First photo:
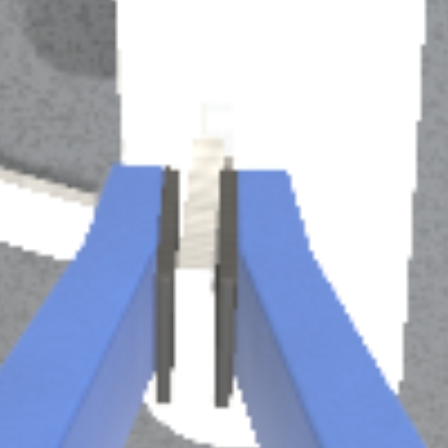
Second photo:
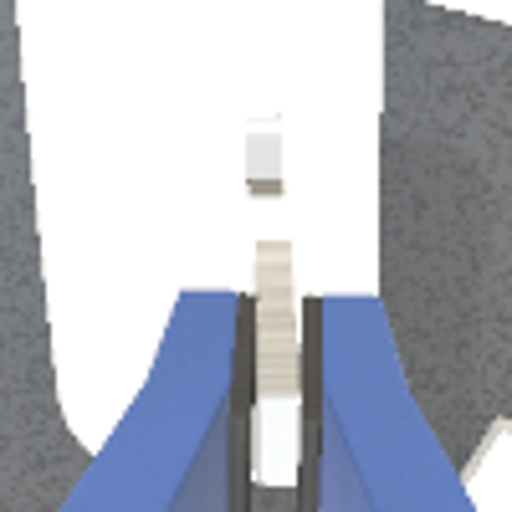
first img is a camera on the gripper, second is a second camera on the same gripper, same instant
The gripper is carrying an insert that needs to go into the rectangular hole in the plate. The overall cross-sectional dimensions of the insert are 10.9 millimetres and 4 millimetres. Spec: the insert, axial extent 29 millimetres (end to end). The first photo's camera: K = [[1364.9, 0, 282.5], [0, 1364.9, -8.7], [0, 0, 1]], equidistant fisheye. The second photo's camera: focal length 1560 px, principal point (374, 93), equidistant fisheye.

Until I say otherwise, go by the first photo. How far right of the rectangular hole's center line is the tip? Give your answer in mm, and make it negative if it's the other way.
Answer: -1.0
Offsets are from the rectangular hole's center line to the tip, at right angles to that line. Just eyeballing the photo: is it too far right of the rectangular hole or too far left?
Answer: It's too far left.
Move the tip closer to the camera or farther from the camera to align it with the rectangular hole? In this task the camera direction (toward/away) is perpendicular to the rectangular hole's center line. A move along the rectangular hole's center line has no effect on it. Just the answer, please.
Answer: farther
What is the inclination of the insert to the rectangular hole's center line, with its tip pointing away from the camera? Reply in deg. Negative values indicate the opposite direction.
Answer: 0
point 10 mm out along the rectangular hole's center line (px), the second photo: (265, 196)
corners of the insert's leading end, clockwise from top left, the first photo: (193, 136), (224, 138), (221, 209), (191, 207)
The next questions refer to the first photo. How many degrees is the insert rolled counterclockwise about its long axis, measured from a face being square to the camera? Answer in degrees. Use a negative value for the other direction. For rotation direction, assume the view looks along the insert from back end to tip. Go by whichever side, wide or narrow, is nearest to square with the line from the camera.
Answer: 4
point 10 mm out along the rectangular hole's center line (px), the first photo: (215, 173)
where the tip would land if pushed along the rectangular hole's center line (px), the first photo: (216, 102)
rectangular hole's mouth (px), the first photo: (219, 137)
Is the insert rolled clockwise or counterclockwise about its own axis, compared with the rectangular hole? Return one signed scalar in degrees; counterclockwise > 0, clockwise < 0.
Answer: -3
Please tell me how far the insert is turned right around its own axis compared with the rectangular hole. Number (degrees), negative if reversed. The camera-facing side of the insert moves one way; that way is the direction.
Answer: 3
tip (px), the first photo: (207, 173)
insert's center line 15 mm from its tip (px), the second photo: (275, 358)
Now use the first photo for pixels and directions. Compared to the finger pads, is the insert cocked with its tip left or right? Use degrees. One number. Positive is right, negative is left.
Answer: 3
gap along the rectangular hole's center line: 19.4 mm
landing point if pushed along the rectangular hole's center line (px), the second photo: (267, 197)
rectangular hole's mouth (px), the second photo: (264, 155)
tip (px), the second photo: (271, 281)
